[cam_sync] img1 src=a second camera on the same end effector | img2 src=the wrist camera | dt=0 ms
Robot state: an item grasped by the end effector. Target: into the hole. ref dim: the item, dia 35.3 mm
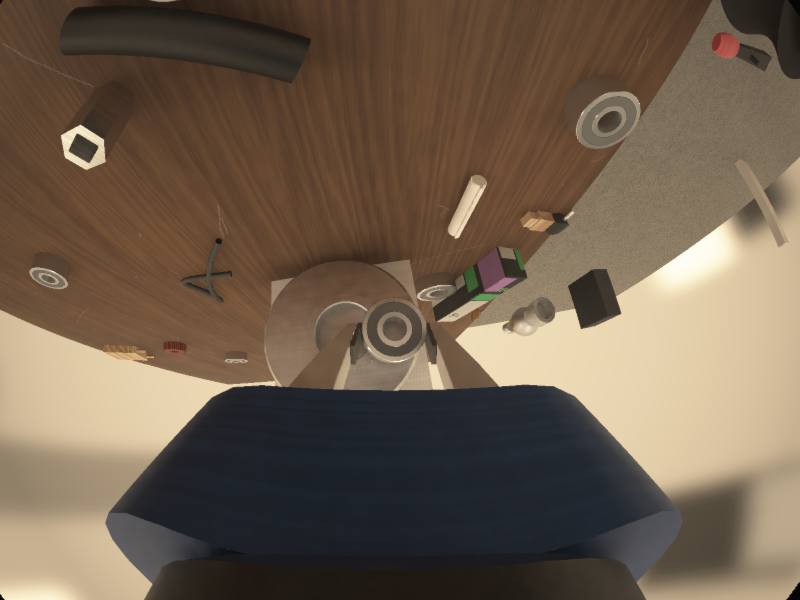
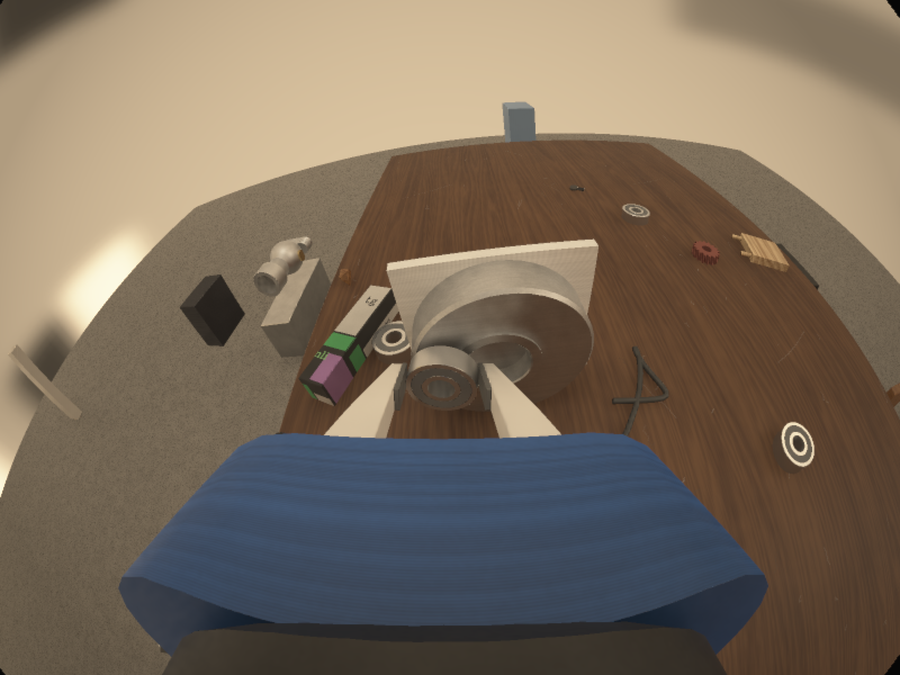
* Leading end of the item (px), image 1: [392, 332]
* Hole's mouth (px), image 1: [344, 331]
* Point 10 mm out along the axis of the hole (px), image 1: [341, 327]
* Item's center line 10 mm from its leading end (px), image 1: [394, 329]
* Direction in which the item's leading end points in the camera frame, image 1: [-0.13, 0.27, 0.96]
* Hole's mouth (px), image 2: [498, 366]
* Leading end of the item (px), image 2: [443, 371]
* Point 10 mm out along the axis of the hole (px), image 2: [500, 382]
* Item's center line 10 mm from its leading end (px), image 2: [441, 386]
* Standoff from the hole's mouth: 3 mm
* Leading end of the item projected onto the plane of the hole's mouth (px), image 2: [443, 366]
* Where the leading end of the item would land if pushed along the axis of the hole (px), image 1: [392, 333]
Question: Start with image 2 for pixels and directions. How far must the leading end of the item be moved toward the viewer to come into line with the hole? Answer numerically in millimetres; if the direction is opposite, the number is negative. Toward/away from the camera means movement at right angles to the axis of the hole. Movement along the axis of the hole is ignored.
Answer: -5
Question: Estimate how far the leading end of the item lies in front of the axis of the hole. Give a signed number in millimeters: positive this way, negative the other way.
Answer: 5
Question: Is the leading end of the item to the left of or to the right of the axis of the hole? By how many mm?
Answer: Left, 28 mm
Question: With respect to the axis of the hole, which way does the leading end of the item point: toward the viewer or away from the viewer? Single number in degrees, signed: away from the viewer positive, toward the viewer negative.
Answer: 5.4
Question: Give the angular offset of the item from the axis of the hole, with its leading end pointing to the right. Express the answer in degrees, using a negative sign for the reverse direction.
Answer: 7.9
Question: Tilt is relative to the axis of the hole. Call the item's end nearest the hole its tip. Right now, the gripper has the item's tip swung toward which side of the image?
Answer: Right
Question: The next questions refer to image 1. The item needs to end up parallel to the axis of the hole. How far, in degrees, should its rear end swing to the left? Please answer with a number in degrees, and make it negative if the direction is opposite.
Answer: 8.6
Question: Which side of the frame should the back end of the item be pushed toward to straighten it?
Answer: Left
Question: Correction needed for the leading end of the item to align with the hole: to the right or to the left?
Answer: Left
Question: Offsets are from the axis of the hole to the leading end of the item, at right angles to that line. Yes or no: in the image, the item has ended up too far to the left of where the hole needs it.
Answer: No
